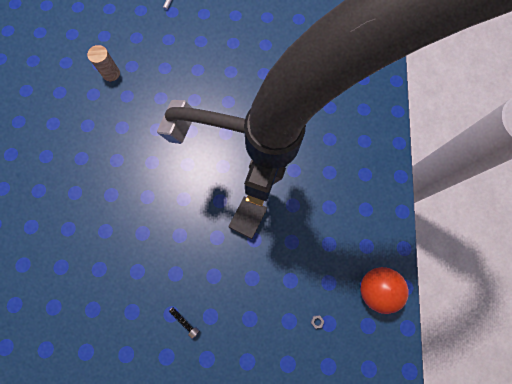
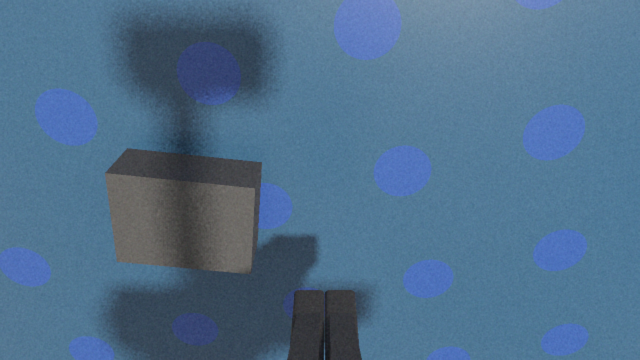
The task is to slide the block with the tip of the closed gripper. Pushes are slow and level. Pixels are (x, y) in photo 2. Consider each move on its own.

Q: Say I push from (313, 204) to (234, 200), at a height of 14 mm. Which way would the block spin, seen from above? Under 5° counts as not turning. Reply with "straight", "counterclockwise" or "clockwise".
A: counterclockwise

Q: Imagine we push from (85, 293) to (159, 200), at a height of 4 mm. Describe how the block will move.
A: It slides, and turns clockwise by about 40° (seen from above).

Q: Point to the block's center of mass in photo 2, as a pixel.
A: (189, 211)

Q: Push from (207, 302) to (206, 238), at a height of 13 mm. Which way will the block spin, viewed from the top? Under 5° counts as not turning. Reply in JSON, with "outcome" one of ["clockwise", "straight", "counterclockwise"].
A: {"outcome": "counterclockwise"}

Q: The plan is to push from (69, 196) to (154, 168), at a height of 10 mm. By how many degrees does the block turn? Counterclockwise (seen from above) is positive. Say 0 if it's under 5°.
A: -25

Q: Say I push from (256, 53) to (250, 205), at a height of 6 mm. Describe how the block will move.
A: It slides, and turns clockwise by about 35° (seen from above).
